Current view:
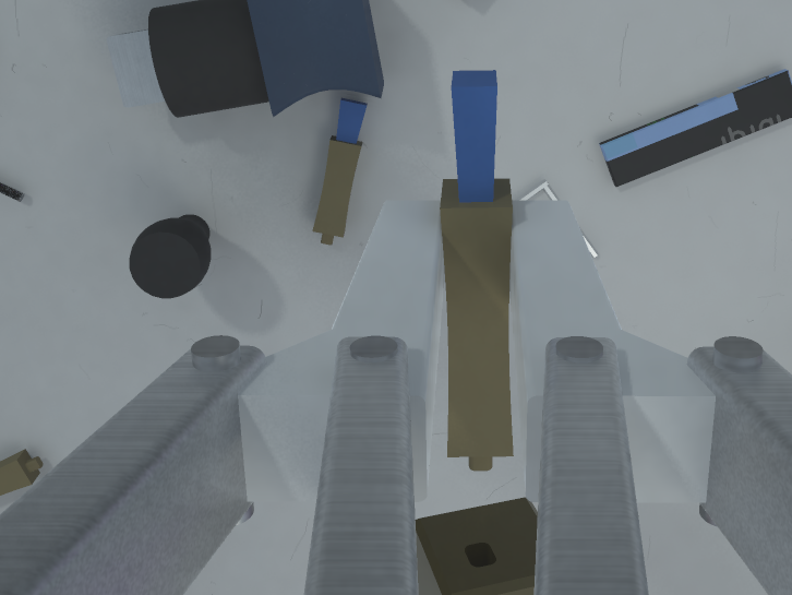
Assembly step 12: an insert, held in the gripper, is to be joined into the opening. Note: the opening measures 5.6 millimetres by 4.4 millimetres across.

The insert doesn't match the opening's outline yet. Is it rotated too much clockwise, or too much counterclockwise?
It's rotated too much clockwise.
